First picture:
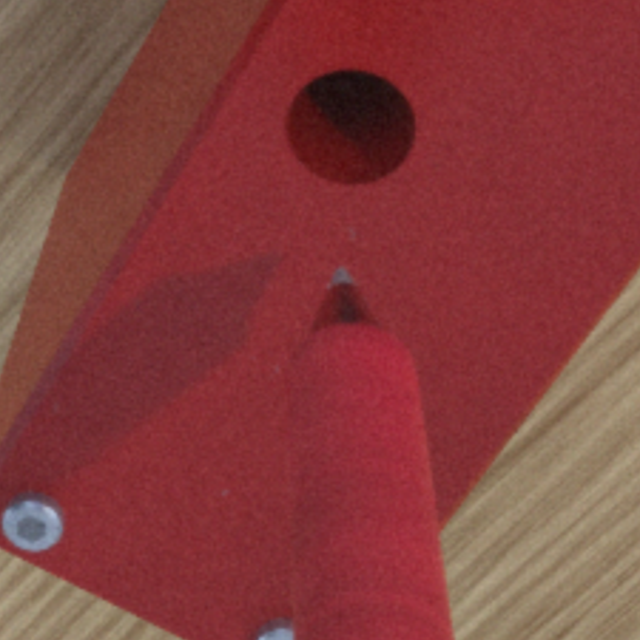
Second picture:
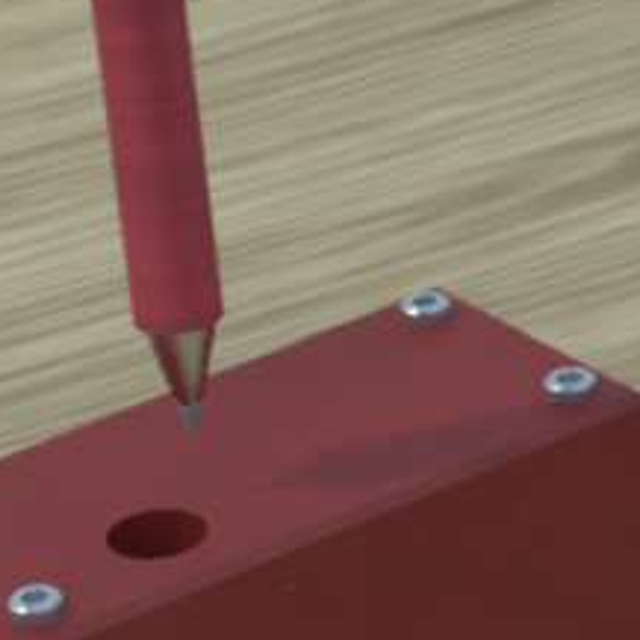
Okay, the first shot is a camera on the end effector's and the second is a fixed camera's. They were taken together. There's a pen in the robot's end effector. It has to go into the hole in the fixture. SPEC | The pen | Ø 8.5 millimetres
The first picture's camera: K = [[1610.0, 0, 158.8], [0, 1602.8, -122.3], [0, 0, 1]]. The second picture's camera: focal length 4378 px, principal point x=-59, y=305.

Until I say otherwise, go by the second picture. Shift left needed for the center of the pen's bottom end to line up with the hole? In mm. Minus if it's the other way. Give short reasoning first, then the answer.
Leading end at x=192, y=427, hole at x=156, y=534
Gap along the axis ≈ 7.4 mm
Pushed straight in, it lands at x=201, y=496
Its miss has a component of 48.8 px right
Scale that way ≈ 10.68 px/mm
Offset = 48.8 / 10.68 = 4.6 mm
So: 4.6
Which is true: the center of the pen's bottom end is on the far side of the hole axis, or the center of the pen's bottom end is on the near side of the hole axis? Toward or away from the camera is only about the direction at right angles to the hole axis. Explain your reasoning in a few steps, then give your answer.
The second picture: leading end at x=192, y=427, hole at x=156, y=534
The first picture: leading end at x=341, y=272, hole at x=350, y=128
Let g be the gap along the axis, d the offset away from the second picture's camera, and s the offset to the right in the second picture
s ≈ 4.6 mm
In the second picture it looks 9.4 mm out along the axis: 0.88 g + 0.48 d = 9.4
In the first picture it looks 10.3 mm out along the axis: 0.46 g + 0.76 d + 0.45 s = 10.3
Solving: g = 7.1 mm, d = 6.5 mm
So: far side
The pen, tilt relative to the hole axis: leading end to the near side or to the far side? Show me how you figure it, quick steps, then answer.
Leading end at x=192, y=427
30 mm back along its center line: x=153, y=121
If it were straight, that would be at x=156, y=133
The difference has a component of 13.5 px to the far side
At about 4.34 px/mm, that's 13.5 / 4.34 = 3.1 mm
Its back end leans asin(3.1 / 30) = 6° that way, so its leading end points to the near side
So: near side
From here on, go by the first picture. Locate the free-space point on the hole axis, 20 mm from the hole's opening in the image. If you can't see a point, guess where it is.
x=351, y=277
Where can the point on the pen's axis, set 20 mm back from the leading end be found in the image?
x=359, y=480
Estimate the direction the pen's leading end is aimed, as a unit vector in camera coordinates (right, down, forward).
[0.05, -0.40, 0.91]
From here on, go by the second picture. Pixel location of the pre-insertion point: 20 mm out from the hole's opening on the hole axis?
x=131, y=341
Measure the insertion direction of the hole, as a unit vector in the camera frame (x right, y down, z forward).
[0.13, 0.90, 0.42]
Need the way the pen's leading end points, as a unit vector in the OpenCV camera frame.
[0.14, 0.93, 0.33]
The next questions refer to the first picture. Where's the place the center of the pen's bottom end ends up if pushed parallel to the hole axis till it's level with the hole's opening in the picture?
x=341, y=219
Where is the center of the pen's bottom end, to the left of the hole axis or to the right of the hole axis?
left
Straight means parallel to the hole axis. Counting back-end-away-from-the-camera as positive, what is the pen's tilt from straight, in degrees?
5 degrees
